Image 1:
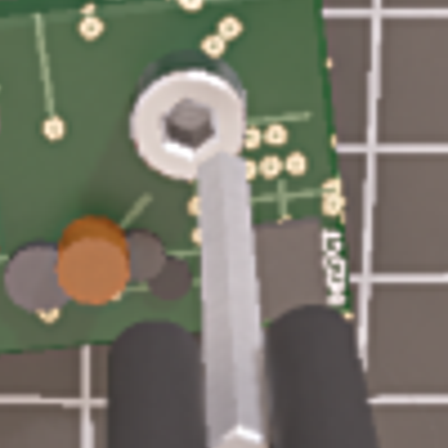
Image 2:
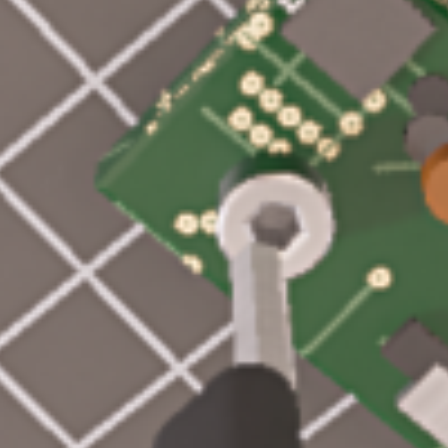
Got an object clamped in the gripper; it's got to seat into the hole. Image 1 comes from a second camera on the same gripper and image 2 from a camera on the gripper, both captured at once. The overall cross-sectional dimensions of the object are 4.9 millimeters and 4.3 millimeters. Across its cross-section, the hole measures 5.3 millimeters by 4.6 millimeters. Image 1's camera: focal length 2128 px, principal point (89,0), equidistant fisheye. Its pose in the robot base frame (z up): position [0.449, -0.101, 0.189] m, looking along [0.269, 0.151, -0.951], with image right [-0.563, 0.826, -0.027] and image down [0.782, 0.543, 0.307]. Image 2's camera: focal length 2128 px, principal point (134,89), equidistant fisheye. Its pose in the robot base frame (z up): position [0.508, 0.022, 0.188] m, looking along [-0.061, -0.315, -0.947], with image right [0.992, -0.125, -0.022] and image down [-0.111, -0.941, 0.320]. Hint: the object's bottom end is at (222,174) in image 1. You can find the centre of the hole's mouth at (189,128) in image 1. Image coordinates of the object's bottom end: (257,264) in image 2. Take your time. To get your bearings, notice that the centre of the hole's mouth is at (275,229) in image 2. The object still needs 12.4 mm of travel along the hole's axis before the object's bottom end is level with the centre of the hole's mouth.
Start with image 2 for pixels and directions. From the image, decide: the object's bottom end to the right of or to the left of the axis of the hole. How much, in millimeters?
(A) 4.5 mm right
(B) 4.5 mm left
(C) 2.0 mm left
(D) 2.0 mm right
C
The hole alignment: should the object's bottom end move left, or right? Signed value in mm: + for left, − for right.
-2.0
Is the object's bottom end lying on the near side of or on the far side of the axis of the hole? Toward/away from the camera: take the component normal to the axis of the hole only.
near side
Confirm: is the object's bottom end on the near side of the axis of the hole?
yes
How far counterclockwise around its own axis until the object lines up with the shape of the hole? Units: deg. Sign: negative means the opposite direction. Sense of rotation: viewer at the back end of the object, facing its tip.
1
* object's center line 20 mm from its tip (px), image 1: (228,267)
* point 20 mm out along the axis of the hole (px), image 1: (193,212)
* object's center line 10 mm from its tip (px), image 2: (261,311)
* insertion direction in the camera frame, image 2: [0.02, -0.32, 0.95]
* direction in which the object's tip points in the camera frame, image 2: [0.02, -0.33, 0.94]
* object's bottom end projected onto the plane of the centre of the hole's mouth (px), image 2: (253,212)
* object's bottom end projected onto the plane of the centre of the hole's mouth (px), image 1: (218,124)
